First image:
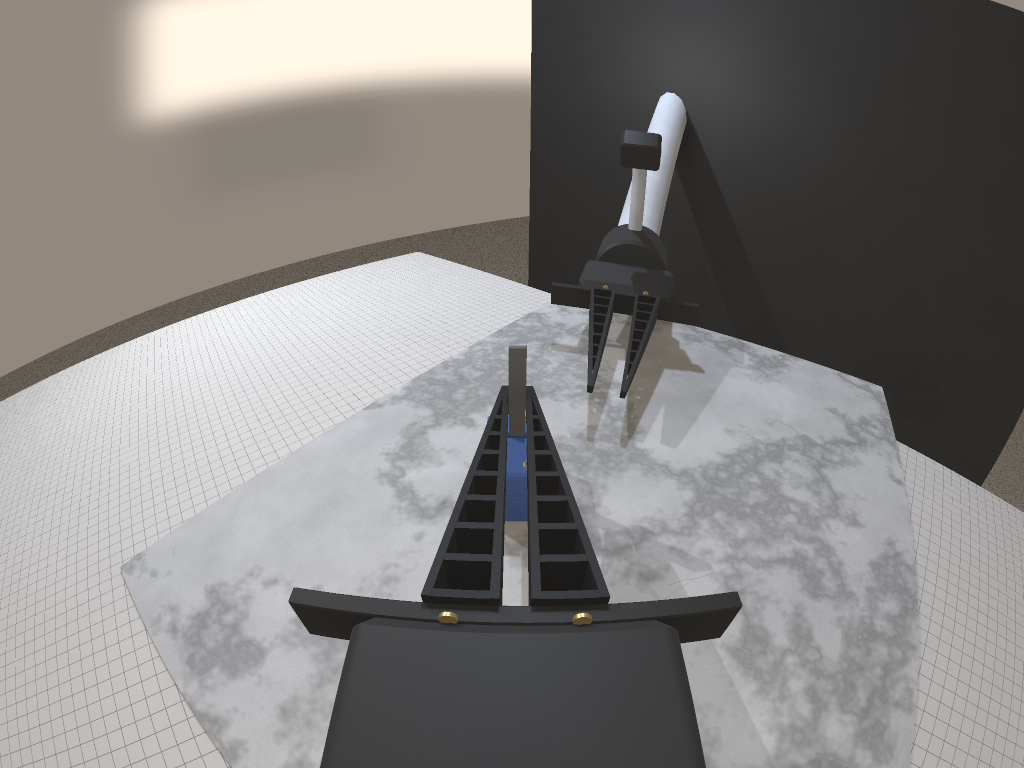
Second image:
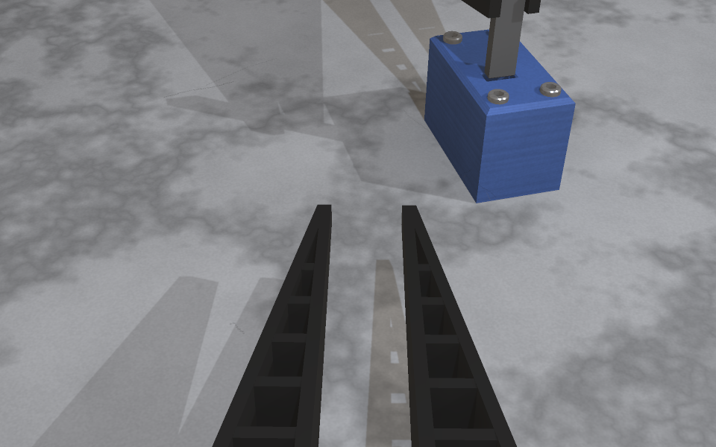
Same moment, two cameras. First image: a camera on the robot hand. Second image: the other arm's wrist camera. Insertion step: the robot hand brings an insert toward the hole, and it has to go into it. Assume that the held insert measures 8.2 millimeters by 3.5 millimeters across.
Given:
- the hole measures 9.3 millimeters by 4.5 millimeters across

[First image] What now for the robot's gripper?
It's lined up and straight, so slide it straight in.
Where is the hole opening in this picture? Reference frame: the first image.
[517, 434]
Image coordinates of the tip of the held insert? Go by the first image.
[517, 434]
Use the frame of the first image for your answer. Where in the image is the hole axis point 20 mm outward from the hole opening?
[517, 401]
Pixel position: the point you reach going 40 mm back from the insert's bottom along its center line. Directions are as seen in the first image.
[517, 364]
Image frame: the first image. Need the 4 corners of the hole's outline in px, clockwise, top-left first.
[507, 432], [526, 432], [526, 437], [507, 437]
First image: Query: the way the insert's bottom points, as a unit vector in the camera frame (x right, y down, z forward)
[0.00, 0.85, 0.53]
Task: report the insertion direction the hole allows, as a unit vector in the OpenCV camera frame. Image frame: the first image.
[0.00, 0.85, 0.53]
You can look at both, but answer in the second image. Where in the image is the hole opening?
[499, 75]
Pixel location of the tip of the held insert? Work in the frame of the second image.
[499, 75]
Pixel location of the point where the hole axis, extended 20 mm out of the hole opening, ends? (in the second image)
[506, 11]
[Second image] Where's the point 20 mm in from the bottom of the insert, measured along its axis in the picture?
[507, 11]
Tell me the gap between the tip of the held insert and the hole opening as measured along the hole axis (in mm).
0 mm
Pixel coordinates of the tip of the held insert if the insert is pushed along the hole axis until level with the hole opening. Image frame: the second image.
[499, 75]
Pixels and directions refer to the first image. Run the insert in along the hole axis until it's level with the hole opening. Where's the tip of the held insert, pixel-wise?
[517, 434]
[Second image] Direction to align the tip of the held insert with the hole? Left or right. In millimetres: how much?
0 mm
